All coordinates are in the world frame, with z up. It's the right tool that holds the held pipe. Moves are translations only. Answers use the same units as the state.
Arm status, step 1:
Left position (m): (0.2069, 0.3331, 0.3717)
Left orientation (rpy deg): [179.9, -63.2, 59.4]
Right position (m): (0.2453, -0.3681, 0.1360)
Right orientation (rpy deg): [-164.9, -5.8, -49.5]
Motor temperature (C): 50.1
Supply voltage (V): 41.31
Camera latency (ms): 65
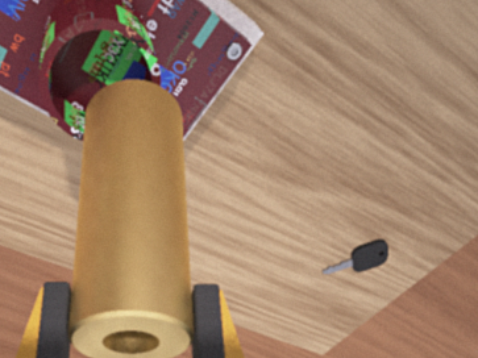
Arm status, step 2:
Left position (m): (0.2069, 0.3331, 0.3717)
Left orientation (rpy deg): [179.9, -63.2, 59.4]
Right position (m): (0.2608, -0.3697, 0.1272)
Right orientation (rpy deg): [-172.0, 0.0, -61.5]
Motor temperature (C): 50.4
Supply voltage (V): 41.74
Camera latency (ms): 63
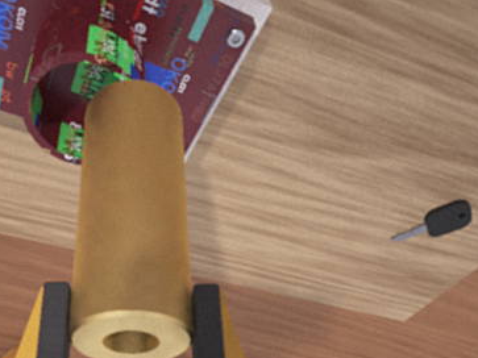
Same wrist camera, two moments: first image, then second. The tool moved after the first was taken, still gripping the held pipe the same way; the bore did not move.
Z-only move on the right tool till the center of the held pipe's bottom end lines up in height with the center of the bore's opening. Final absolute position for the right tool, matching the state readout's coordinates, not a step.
(0.2608, -0.3697, 0.1237)
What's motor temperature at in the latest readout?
50.4 C
